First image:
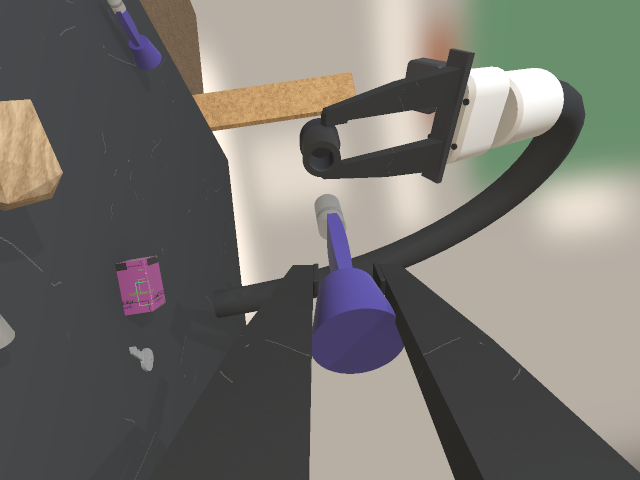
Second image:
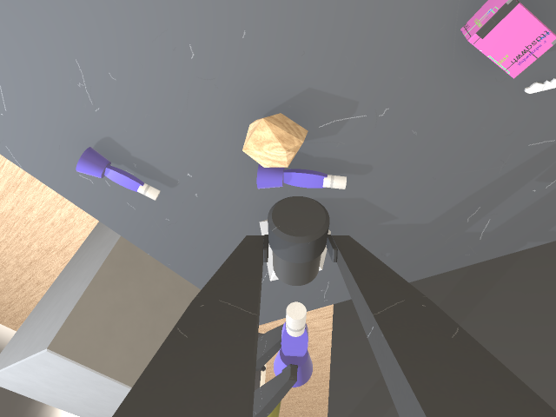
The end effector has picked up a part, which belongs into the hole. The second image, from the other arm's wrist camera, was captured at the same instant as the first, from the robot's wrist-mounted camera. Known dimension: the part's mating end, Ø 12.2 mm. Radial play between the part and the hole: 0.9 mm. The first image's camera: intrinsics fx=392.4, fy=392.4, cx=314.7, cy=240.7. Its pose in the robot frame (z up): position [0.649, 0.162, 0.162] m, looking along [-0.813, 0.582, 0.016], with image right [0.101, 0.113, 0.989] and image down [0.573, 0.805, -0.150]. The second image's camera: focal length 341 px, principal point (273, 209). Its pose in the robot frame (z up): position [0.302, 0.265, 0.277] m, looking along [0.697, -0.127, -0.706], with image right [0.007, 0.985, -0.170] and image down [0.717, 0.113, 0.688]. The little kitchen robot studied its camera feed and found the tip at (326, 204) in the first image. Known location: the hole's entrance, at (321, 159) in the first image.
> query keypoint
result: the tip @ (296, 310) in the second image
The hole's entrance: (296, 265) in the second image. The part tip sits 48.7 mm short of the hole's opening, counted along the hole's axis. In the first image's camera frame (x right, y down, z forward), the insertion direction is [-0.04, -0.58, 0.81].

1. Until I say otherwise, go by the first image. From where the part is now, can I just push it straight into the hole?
Not yet. Tilt the part's back end 3° to the left, pivoting on its tip. Move the part 1.7 mm toward the viewer. Then guide it straight in.
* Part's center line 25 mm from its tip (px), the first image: (333, 233)
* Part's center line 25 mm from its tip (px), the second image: (295, 330)
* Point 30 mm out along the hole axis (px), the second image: (294, 295)
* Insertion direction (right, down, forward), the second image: [-0.02, -0.67, -0.74]
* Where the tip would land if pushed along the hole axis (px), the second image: (299, 265)
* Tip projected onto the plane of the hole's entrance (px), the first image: (321, 162)
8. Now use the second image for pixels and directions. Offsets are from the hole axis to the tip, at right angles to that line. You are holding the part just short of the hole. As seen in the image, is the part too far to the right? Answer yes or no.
Yes
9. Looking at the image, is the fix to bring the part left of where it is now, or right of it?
The fix is to bring it left.
